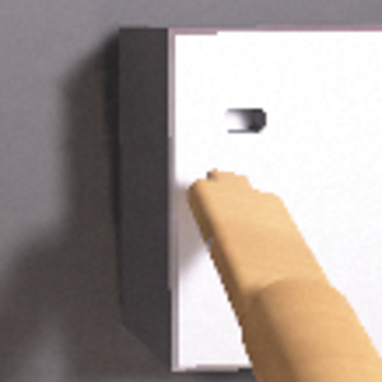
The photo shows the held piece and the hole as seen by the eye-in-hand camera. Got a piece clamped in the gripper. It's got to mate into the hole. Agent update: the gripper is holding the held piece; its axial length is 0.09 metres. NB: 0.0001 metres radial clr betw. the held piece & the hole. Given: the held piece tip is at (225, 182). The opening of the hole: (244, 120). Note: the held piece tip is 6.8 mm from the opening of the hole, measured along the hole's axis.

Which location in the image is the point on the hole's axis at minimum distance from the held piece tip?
(262, 124)

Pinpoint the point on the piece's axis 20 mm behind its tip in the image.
(262, 256)

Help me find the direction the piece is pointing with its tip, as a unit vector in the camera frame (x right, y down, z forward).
[0.00, -0.25, 0.97]

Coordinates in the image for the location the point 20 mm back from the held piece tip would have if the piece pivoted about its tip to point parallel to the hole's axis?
(283, 205)

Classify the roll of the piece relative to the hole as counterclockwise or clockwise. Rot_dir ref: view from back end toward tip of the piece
Clockwise

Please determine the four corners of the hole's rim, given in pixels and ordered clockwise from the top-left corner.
(223, 107), (266, 106), (266, 132), (223, 133)

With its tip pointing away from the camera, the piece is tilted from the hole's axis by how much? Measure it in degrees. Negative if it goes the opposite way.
0

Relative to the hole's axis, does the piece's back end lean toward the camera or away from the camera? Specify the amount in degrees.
0°

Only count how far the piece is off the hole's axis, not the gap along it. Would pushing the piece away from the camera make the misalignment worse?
No

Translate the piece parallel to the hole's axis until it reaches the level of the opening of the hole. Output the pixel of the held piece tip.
(209, 175)
